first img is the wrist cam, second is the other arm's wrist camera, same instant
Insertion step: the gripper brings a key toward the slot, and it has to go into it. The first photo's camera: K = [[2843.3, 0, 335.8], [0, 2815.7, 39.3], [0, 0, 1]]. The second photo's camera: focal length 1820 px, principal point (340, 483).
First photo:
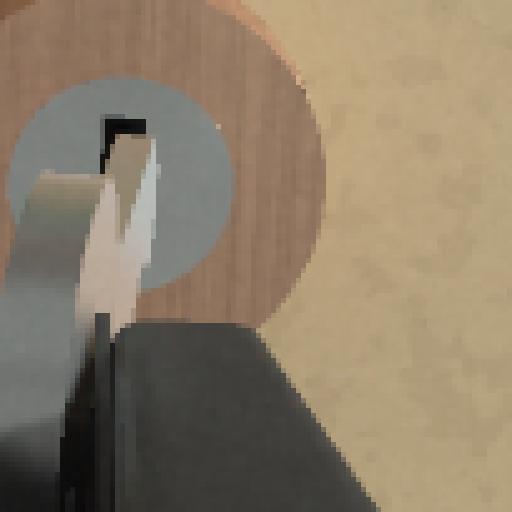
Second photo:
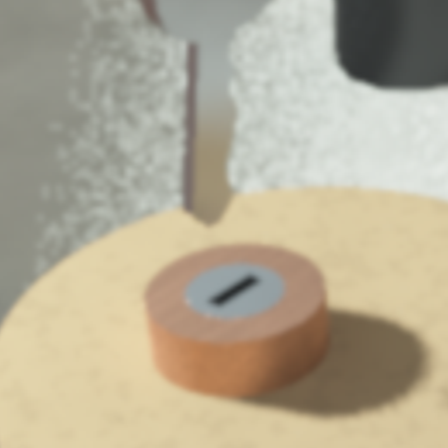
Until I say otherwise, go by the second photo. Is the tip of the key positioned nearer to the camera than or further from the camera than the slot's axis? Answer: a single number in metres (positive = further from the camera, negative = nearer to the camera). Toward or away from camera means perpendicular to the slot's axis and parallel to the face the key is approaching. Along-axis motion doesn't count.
-0.0014
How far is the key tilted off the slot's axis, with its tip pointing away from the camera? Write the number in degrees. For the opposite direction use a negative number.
+2
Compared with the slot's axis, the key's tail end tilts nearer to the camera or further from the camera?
nearer
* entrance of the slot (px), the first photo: (121, 185)
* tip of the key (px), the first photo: (138, 188)
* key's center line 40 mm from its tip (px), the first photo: (56, 450)
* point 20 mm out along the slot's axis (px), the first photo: (125, 267)
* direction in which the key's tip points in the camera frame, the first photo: [0.03, -0.25, 0.97]
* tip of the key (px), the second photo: (208, 222)
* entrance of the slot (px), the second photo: (234, 290)
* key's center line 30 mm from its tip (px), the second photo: (216, 21)
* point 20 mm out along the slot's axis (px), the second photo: (221, 167)
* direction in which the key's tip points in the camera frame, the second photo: [-0.08, 0.77, 0.63]
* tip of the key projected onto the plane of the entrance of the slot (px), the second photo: (217, 297)
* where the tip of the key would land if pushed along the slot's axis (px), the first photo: (134, 143)
